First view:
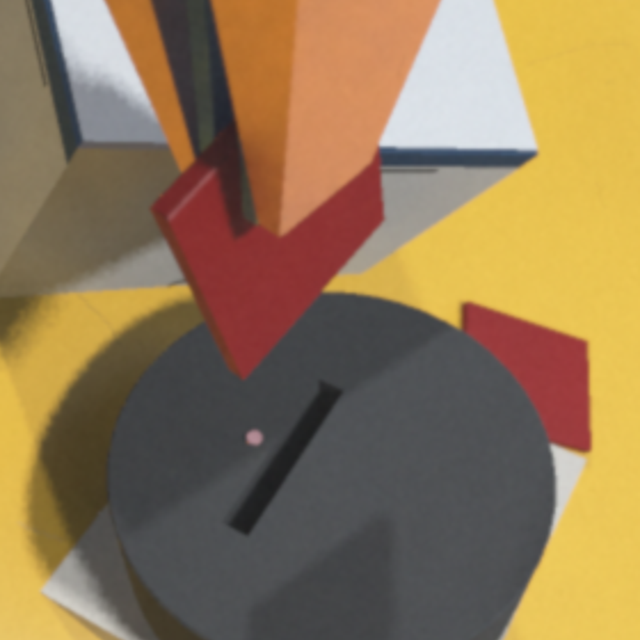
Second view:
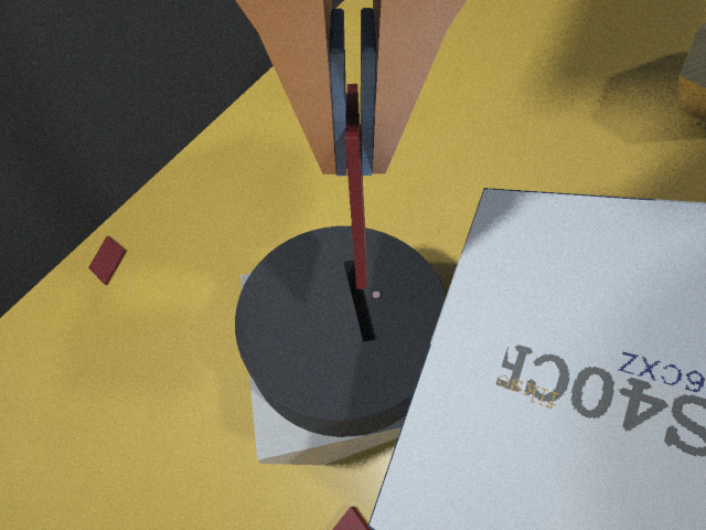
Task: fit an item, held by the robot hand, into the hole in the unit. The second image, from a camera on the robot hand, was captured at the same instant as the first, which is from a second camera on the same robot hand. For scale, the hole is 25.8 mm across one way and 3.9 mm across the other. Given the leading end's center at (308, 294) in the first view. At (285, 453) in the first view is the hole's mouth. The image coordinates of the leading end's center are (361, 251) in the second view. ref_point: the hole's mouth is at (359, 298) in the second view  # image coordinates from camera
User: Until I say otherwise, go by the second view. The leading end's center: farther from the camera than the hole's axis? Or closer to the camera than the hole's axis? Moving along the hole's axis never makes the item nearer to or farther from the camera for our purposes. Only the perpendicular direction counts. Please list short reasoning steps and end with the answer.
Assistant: The second view: leading end at (361, 251), hole at (359, 298)
The first view: leading end at (308, 294), hole at (285, 453)
Let g be the gap along the axis, d the offset away from the second view's camera, and s the offset to the right in the second view
s ≈ 0.3 mm
In the second view it looks 10.3 mm out along the axis: 0.48 g + 0.87 d = 10.3
In the first view it looks 17.4 mm out along the axis: 0.53 g - 0.62 d + 0.57 s = 17.4
Solving: g = 28.2 mm, d = -3.7 mm
Answer: Closer

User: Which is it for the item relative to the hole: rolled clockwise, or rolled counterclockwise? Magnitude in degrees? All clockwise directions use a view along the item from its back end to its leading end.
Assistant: 12° clockwise

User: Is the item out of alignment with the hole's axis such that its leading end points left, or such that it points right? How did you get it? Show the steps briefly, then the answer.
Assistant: Leading end at (361, 251)
30 mm back along its center line: (352, 118)
If it were straight, that would be at (362, 145)
The difference has a component of 10.4 px left
At about 5.9 px/mm, that's 10.4 / 5.9 = 1.8 mm
Its back end leans asin(1.8 / 30) = 3° that way, so its leading end points right
Answer: Right

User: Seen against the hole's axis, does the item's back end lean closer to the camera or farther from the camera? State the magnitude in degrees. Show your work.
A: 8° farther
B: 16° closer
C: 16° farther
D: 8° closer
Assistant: Leading end at (361, 251)
30 mm back along its center line: (352, 118)
If it were straight, that would be at (362, 145)
The difference has a component of 32.6 px farther from the camera
At about 3.97 px/mm, that's 32.6 / 3.97 = 8.2 mm
Its back end leans asin(8.2 / 30) = 16° that way, so its leading end points closer to the camera
Answer: C
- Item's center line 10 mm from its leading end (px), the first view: (296, 247)
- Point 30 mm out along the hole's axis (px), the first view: (287, 302)
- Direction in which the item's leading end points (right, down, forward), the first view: [0.15, 0.35, 0.93]
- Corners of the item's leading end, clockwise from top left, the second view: (356, 220), (364, 219), (367, 288), (356, 289)
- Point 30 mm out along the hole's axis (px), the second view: (360, 232)
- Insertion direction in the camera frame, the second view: [0.01, 0.55, 0.84]
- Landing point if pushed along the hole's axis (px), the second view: (360, 310)
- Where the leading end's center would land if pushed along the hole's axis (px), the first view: (303, 435)
